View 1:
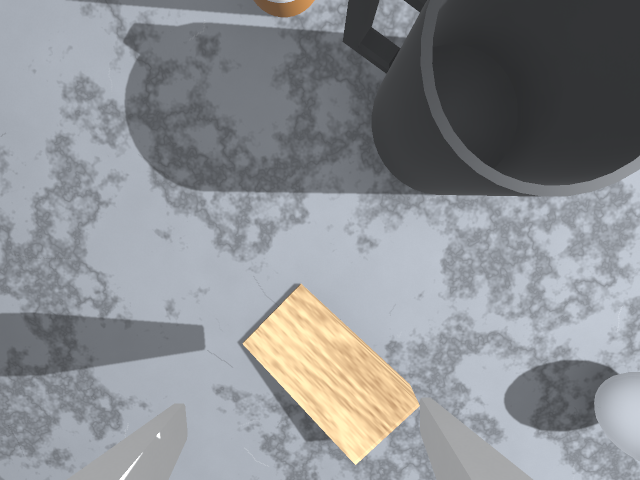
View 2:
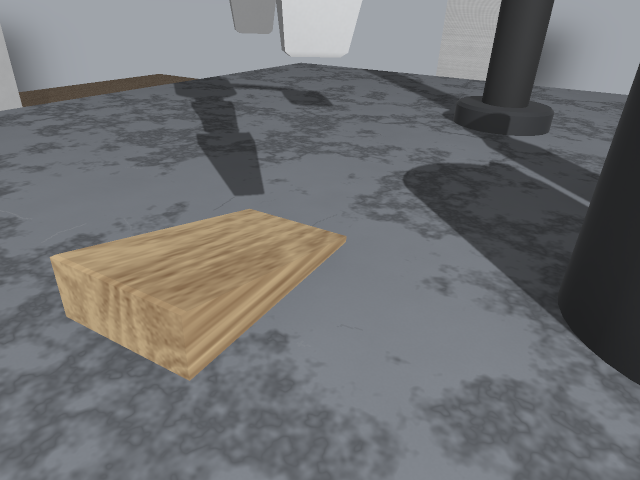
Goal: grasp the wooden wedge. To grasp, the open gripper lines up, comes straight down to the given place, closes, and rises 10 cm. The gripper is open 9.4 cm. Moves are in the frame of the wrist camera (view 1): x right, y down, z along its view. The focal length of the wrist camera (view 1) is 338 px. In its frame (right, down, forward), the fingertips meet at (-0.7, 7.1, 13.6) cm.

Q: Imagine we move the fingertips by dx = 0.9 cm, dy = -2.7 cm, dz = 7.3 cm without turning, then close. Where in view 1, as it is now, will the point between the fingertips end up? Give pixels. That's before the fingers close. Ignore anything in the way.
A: (323, 311)

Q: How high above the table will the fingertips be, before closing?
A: 0.6 cm

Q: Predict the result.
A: It slips out of the fingers as they lift.
